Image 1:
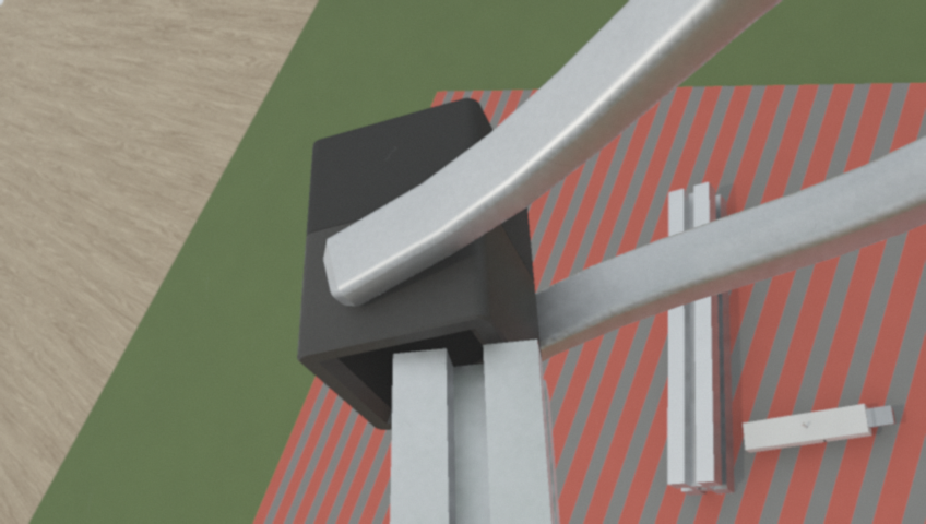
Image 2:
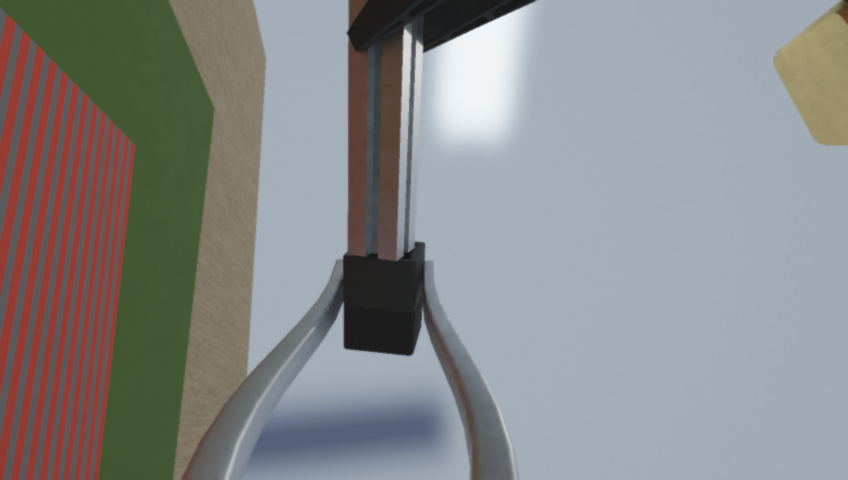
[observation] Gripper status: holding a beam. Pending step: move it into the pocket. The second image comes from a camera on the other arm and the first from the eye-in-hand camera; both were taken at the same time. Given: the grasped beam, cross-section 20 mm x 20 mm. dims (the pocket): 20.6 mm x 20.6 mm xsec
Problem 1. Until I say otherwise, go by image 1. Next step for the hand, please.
Turn the beam 11 degrees counterclockwise, as seen from its tail end. Move the beam 7.2 mm left and 2.3 mm away from the camera. Then guide it straight in.
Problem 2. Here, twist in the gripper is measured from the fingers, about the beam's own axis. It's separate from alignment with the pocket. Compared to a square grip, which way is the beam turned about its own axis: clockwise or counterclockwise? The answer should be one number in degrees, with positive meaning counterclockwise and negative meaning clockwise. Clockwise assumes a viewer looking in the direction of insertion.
8
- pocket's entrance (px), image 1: (427, 380)
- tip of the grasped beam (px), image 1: (475, 378)
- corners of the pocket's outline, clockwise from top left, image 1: (333, 364), (468, 335), (513, 395), (391, 418)
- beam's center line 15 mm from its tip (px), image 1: (479, 477)
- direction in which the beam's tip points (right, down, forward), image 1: [-0.03, -0.83, 0.55]
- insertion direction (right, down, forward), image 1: [-0.04, -0.83, 0.55]
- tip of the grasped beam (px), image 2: (382, 251)
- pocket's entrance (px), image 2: (386, 248)
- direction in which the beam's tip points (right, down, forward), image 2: [-0.05, 0.97, 0.25]
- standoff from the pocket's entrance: 1.1 mm
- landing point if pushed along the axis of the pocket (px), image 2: (382, 253)
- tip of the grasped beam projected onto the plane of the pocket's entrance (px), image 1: (475, 372)
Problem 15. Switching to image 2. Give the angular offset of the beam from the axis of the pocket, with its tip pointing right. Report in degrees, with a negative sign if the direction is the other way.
0
